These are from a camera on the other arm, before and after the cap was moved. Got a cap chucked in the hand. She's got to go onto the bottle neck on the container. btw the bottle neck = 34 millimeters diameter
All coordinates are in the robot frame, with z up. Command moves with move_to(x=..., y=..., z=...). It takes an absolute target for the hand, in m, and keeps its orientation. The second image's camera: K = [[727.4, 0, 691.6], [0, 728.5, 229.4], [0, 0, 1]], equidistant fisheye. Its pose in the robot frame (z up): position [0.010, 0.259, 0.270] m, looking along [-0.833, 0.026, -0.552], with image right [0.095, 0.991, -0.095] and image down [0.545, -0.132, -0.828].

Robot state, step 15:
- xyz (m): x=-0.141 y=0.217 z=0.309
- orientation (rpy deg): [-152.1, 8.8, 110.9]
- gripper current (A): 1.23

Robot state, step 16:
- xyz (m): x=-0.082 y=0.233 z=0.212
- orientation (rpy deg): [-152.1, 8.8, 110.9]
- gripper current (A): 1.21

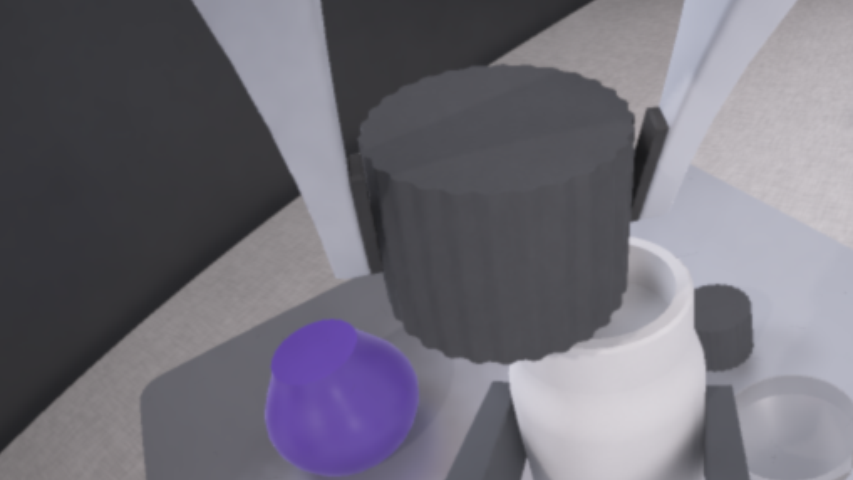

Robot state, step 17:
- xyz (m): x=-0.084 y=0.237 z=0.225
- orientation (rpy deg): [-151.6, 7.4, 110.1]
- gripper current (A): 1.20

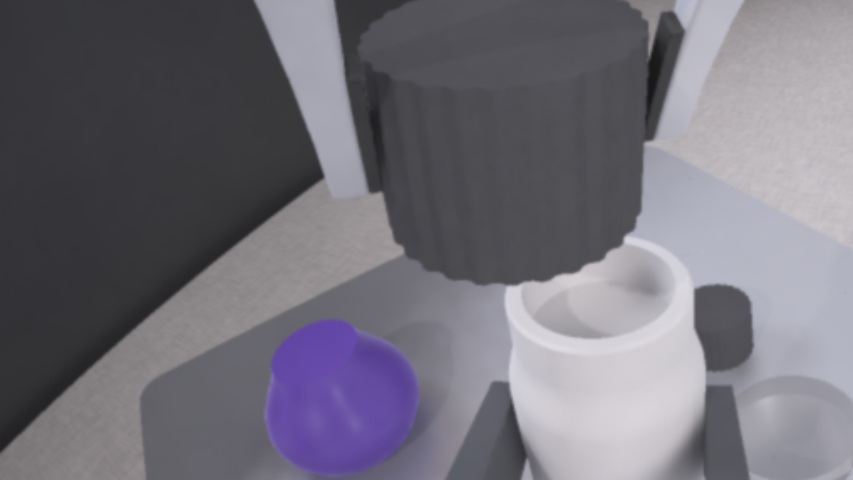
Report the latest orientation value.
[-151.6, 7.4, 110.1]
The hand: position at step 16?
x=-0.082 y=0.233 z=0.212
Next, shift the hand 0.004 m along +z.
move_to(x=-0.084, y=0.237, z=0.229)
